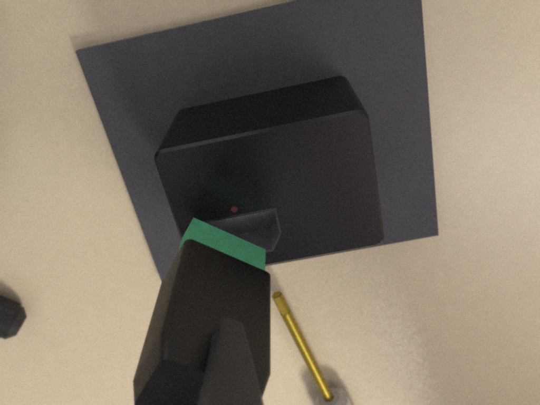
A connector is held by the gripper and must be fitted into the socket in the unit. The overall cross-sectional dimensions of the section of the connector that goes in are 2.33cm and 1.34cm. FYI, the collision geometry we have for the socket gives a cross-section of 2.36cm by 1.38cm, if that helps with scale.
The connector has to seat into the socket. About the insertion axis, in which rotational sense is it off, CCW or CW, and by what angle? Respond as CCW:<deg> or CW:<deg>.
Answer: CW:40

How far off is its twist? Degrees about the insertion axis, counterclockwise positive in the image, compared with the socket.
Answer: -40

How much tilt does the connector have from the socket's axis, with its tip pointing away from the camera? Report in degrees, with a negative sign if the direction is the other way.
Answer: -3

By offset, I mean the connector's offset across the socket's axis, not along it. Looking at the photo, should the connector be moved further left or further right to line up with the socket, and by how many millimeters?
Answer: Further right, 5.9 mm

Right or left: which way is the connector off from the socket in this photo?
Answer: It's off to the left.

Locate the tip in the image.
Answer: (220, 249)

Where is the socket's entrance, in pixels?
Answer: (241, 235)

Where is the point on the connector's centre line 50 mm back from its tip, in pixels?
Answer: (199, 387)

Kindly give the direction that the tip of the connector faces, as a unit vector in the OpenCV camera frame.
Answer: [0.00, -0.50, 0.87]

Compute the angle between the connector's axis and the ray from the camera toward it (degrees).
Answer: 36°

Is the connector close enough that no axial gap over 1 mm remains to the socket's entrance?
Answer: No

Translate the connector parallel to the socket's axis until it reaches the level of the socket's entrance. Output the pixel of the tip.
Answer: (222, 233)
